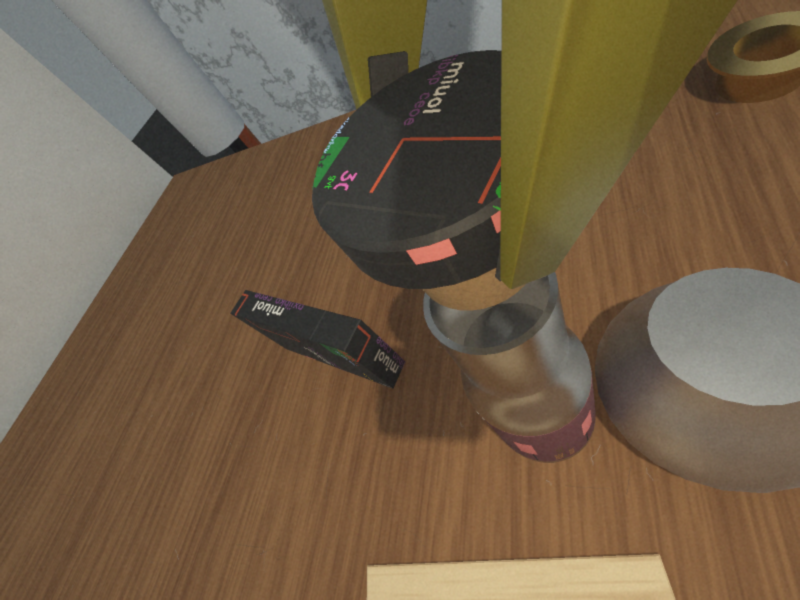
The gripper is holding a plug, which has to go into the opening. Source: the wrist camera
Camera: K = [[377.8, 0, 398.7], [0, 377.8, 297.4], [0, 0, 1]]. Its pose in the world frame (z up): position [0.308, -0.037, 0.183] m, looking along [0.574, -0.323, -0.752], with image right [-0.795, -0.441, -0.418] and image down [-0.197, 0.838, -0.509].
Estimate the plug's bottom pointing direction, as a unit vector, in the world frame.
[0.02, -0.04, -1.00]
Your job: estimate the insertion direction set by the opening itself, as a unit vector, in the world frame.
[0.00, 0.00, -1.00]
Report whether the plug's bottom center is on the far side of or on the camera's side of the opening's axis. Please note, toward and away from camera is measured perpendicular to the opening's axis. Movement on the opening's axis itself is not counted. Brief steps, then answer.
Bottom at [475, 255], opening at [485, 292]
Gap along the axis ≈ 15.3 mm
Pushed straight in, it lands at [491, 292]
Its miss has a component of 2.2 px towards the camera
Scale that way ≈ 3.35 px/mm
Offset = 2.2 / 3.35 = 0.7 mm
=> Camera's side
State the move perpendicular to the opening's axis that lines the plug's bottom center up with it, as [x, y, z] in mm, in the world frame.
[1.4, 0.4, 0.0]
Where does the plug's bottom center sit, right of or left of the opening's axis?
Right
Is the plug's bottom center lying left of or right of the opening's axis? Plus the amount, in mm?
1.4 mm right
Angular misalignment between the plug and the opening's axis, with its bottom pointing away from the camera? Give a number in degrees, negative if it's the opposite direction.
+2
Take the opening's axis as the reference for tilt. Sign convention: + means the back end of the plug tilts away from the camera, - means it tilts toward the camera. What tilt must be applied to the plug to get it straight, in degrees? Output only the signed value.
+2
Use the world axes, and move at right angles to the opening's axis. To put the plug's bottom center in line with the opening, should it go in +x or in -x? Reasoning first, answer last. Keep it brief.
Move right ≈ -1.4 mm, along [-0.75, -0.66, 0.00]
Move away from the camera ≈ 0.6 mm, along [0.66, -0.75, 0.00]
x: -1.4 × -0.75 + 0.6 × 0.66 = 1.4 mm
=> +x
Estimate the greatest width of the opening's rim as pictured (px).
123
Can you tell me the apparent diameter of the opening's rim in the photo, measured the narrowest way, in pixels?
99
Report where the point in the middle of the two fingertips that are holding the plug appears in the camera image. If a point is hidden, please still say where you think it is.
[443, 205]
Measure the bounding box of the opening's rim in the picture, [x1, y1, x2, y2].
[429, 244, 549, 347]
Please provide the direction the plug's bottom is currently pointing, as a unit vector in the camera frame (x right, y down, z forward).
[0.42, 0.48, 0.78]
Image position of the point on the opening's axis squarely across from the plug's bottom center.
[468, 256]
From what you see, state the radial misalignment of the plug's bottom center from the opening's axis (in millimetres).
1.5
